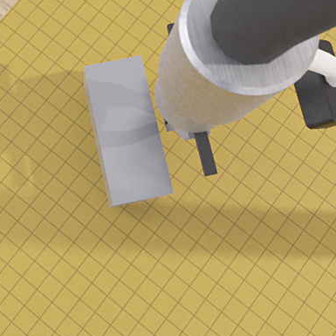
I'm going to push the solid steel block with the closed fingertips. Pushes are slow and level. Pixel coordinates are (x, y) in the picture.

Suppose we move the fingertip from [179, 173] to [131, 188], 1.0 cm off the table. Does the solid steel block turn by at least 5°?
Yes.
